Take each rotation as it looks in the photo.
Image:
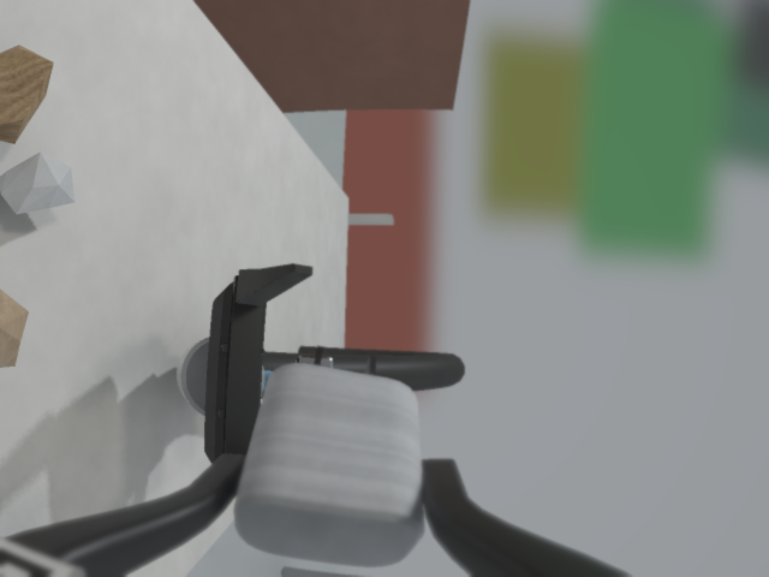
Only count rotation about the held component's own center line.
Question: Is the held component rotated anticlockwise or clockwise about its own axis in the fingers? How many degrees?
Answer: 14° clockwise
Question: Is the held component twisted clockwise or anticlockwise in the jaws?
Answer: clockwise
